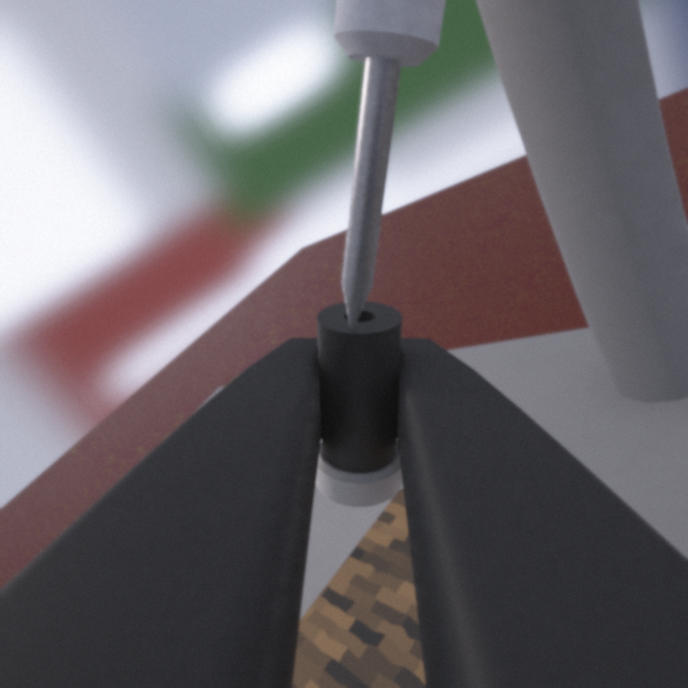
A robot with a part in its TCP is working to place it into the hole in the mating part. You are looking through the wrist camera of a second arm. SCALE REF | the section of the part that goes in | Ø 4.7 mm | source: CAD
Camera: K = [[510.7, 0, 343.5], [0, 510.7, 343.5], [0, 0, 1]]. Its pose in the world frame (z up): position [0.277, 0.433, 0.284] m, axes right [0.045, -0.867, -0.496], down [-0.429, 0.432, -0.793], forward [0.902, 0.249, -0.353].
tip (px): (351, 327)
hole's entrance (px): (359, 316)
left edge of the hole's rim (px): (343, 316)
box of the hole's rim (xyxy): [344, 310, 375, 322]
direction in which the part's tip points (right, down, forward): [-0.11, 0.92, 0.37]
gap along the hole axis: 0.1 mm
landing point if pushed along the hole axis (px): (351, 328)
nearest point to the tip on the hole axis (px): (359, 315)

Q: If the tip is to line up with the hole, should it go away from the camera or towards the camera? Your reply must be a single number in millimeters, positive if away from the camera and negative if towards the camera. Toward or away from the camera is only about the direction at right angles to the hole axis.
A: 5.1

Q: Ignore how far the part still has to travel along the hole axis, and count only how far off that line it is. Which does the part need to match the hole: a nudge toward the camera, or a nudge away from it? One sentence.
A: It needs a nudge away from the camera.

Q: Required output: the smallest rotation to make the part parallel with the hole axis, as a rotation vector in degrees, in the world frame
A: [-6, -4, -2]

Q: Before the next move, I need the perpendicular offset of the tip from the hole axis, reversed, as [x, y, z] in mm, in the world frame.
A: [5.2, -0.9, -0.5]

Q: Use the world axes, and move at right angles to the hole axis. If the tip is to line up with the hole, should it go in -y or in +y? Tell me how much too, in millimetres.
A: -y, 0.9 mm

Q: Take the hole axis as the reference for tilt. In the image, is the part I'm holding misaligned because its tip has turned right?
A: No

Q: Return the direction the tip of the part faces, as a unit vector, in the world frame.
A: [-0.07, 0.58, -0.81]

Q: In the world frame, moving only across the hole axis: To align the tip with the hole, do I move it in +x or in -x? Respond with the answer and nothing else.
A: +x

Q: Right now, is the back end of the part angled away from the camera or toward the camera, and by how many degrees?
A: Away from the camera, 4 degrees

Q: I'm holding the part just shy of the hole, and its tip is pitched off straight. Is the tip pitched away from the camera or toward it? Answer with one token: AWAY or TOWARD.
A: TOWARD
